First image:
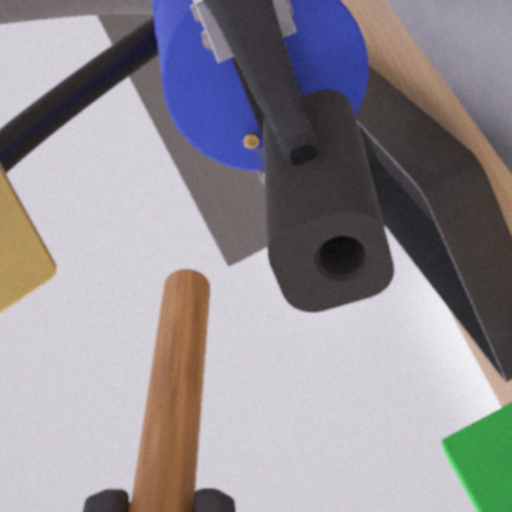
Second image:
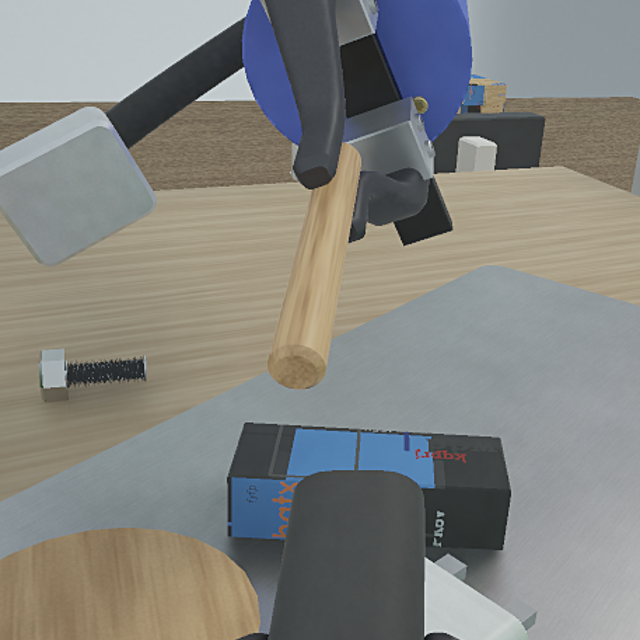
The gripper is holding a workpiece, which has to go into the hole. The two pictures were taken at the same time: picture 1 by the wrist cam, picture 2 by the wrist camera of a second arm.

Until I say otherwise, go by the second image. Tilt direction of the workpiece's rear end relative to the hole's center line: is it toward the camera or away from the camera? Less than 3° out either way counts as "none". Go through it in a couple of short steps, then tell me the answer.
Leading end at (295, 372)
50 mm back along its center line: (331, 207)
If it were straight, that would be at (327, 210)
The difference has a component of 3.4 px toward the camera
At about 4.53 px/mm, that's 3.4 / 4.53 = 0.8 mm
Its rear end leans asin(0.8 / 50) = 1° that way, so its leading end points away from the camera
Answer: none
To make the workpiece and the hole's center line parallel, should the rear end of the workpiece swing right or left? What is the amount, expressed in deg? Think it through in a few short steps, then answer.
Leading end at (295, 372)
50 mm back along its center line: (331, 207)
If it were straight, that would be at (327, 210)
The difference has a component of 3.0 px right
At about 5.19 px/mm, that's 3.0 / 5.19 = 0.6 mm
Its rear end leans asin(0.6 / 50) = 1° that way, so its leading end points left
Answer: Left, 1°
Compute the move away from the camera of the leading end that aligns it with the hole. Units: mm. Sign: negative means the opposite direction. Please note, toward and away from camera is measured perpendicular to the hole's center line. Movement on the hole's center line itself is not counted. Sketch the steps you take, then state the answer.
The second image: leading end at (295, 372), hole at (357, 530)
The first image: leading end at (187, 284), hole at (342, 258)
Let g be the gap along the axis, d the offset away from the second image's camera, and s the offset to the right in the second image
s ≈ -12.8 mm
In the second image it looks 22.2 mm out along the axis: 0.76 g - 0.65 d - 0.04 s = 22.2
In the first image it looks -29.2 mm across the axis (right is positive): 0.95 d + 0.33 s = -29.2
Solving: g = 6.1 mm, d = -26.3 mm
Answer: 26.3
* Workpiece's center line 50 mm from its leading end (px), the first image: (163, 501)
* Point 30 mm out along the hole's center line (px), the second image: (368, 407)
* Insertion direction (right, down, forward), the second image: [0.01, 0.59, -0.81]
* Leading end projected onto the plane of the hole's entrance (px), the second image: (290, 397)
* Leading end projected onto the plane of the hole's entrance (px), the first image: (189, 266)
